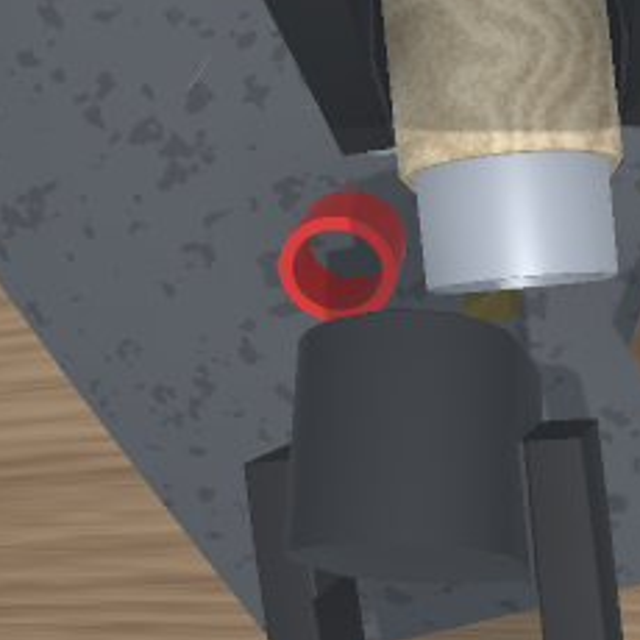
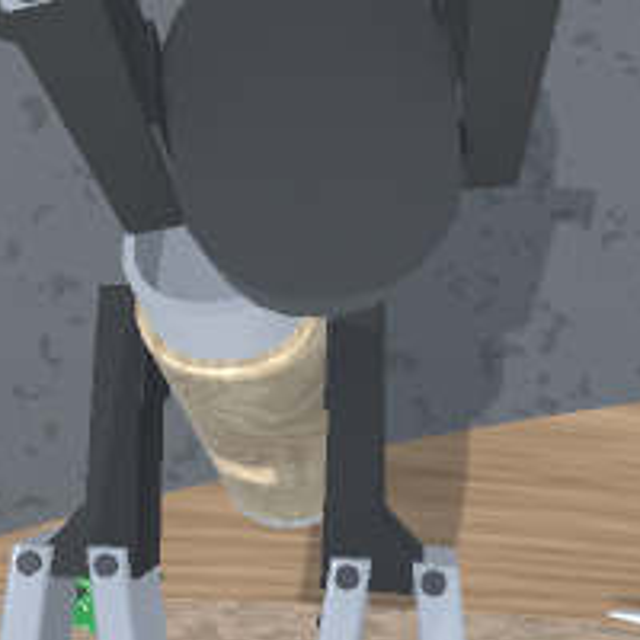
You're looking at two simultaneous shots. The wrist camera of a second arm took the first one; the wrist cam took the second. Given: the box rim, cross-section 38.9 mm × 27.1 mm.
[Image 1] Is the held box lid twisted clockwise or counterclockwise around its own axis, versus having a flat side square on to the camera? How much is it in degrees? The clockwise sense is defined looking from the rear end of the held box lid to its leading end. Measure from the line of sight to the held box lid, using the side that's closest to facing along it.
Counterclockwise, 19 degrees
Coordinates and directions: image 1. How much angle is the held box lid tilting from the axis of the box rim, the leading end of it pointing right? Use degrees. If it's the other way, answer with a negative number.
7
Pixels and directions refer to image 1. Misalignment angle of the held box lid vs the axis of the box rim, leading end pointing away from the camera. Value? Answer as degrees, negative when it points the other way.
22
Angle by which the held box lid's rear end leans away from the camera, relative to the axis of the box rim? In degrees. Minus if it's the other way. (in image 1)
-22
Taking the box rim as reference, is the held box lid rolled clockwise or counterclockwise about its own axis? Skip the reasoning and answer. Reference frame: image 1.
Counterclockwise
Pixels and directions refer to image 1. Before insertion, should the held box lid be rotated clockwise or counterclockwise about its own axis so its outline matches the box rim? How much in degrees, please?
Clockwise, 11 degrees
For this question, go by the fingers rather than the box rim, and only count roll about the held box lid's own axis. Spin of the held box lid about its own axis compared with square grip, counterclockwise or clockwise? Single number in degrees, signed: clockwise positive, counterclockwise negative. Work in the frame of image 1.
0
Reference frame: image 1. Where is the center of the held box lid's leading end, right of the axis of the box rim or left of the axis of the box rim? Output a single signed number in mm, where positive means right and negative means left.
-15.7
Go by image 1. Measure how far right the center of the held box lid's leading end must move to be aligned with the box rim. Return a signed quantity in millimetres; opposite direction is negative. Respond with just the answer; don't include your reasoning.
15.7
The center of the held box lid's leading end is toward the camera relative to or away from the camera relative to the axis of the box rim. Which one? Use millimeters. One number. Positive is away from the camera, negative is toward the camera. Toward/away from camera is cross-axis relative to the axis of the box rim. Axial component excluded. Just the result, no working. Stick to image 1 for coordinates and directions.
0.9
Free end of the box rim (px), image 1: (522, 282)
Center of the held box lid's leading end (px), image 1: (425, 364)
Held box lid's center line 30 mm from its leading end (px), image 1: (417, 559)
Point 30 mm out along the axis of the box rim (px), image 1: (540, 476)
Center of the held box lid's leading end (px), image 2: (312, 168)
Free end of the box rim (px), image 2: (215, 206)
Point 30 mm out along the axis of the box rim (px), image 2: (177, 92)
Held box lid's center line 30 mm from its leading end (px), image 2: (311, 118)
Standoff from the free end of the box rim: 11.0 mm
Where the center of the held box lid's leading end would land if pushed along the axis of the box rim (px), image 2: (318, 207)
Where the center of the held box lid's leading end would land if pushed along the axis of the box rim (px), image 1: (417, 293)
